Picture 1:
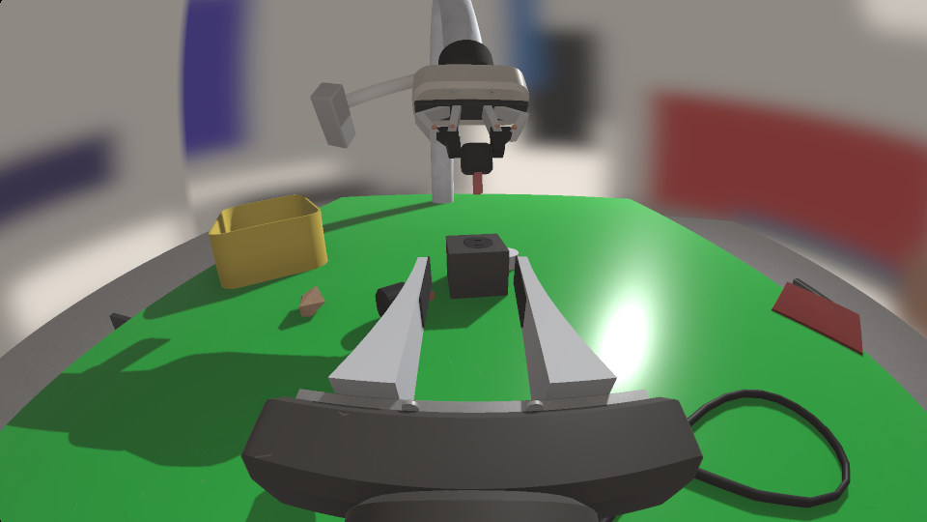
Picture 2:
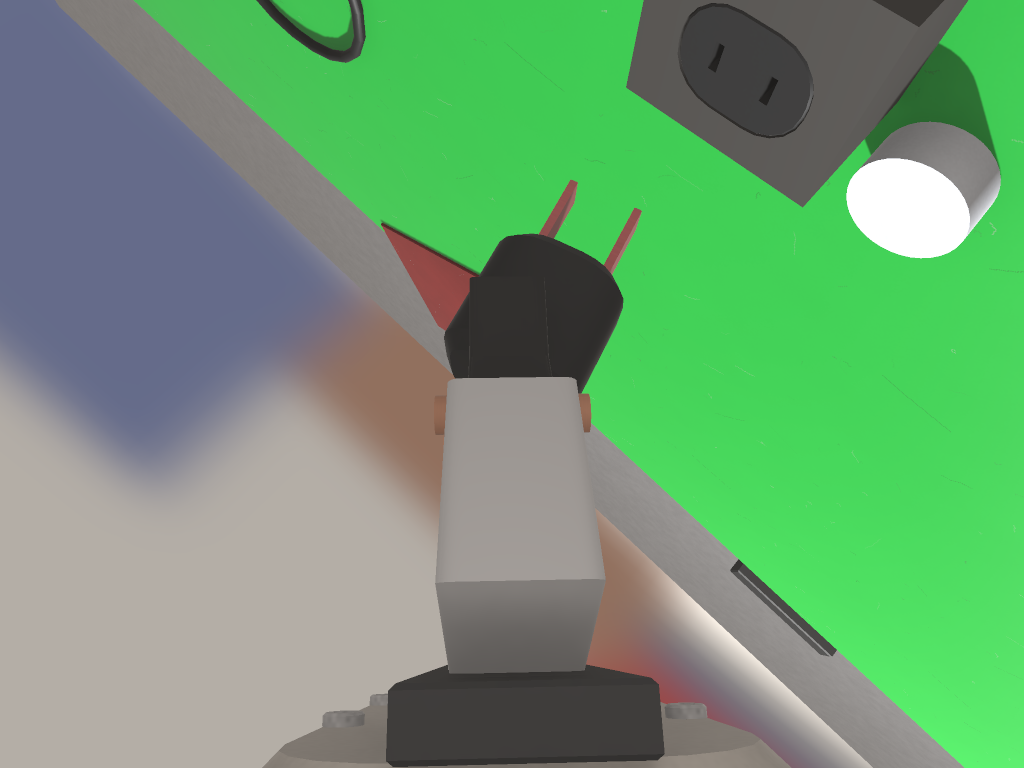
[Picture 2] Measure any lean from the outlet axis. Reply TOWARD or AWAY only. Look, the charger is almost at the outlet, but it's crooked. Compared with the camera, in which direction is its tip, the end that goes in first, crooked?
AWAY
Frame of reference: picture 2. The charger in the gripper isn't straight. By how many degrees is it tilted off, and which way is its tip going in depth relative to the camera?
5°, tip away from the camera
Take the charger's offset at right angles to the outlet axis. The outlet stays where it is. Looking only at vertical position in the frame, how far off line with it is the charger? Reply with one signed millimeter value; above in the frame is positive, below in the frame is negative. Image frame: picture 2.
+1 mm
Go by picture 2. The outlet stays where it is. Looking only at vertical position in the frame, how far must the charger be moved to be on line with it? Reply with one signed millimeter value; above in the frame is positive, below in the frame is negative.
-1 mm
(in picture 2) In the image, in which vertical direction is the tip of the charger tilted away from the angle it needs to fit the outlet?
Up
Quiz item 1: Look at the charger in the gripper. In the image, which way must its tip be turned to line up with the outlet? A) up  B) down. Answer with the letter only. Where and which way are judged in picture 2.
B
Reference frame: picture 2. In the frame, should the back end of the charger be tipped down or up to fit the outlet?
up
